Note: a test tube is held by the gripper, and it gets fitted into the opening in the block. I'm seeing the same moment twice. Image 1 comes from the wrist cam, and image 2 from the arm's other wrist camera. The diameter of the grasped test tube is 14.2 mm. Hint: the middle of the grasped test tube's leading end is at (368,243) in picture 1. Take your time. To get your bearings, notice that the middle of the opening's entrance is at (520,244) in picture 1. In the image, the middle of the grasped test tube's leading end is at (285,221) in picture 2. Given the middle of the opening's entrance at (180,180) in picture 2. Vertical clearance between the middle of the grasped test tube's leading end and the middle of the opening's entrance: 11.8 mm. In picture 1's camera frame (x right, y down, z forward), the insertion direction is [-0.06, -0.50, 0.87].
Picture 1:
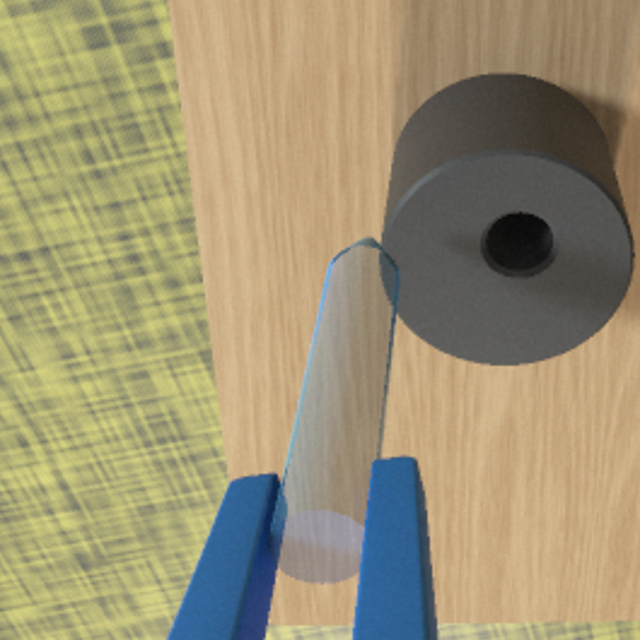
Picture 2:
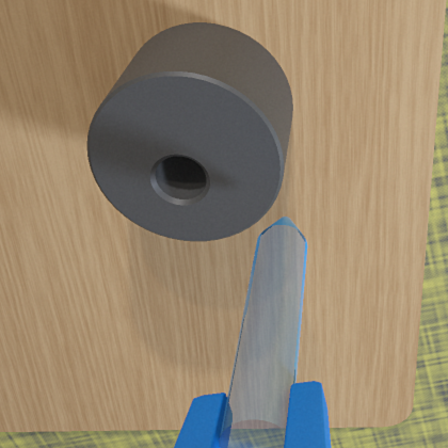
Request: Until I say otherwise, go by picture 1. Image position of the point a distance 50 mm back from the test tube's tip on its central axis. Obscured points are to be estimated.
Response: (344,398)
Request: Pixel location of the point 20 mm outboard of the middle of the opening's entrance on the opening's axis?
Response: (524,294)
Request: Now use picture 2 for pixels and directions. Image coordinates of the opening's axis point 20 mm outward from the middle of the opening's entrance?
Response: (166,215)
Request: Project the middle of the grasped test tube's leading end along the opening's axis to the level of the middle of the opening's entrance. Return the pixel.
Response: (288,200)
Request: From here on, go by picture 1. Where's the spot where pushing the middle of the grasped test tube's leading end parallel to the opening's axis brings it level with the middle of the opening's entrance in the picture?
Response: (373,215)
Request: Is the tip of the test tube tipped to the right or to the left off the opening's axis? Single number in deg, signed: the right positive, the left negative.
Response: 0
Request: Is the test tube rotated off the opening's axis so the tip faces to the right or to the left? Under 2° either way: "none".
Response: none
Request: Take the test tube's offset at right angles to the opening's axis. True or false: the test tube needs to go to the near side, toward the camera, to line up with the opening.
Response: False
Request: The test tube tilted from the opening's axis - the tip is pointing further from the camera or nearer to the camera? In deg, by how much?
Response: 0°
